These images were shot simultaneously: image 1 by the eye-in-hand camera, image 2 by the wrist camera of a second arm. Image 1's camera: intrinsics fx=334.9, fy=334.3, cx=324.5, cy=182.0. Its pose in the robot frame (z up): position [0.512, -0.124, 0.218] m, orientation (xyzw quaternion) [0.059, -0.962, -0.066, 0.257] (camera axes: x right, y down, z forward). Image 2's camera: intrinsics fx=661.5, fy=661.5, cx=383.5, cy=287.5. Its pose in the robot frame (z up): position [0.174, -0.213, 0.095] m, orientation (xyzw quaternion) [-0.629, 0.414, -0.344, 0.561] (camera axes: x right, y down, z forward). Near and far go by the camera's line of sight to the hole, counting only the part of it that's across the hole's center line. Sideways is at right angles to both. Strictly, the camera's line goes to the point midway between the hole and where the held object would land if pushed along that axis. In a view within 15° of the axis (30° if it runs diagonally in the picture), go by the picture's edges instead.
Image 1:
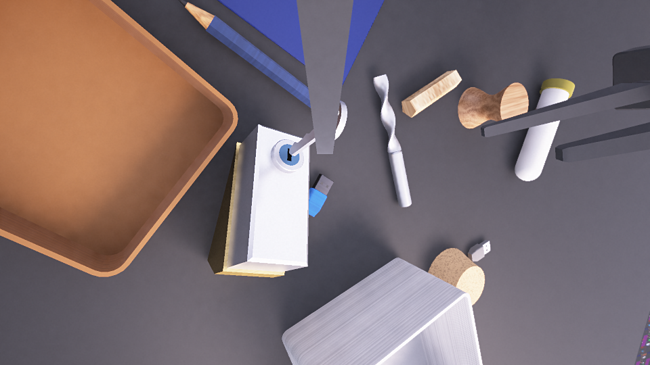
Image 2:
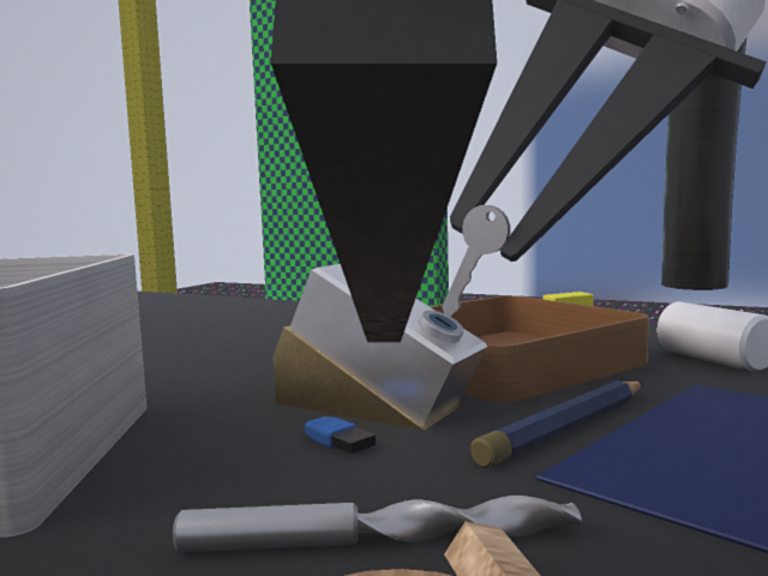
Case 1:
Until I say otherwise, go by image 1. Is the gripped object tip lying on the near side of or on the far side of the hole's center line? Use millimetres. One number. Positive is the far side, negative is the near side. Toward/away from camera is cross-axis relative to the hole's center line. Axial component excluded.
0
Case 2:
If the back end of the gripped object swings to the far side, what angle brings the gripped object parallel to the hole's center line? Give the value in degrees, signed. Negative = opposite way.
0.8
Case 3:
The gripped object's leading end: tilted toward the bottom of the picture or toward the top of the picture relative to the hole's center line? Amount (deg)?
up, 0.8°
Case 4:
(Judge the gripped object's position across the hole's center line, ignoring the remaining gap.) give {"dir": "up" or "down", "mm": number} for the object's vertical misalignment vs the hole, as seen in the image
{"dir": "up", "mm": 1}
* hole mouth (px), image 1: [289, 154]
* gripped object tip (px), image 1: [290, 151]
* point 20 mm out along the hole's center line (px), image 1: [307, 140]
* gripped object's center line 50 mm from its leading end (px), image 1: [343, 111]
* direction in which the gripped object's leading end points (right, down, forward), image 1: [-0.55, 0.29, 0.79]
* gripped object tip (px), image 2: [447, 316]
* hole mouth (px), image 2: [443, 321]
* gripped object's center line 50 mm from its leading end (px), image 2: [495, 208]
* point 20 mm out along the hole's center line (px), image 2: [462, 281]
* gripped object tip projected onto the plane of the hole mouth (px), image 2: [444, 322]
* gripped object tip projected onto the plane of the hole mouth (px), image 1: [288, 153]
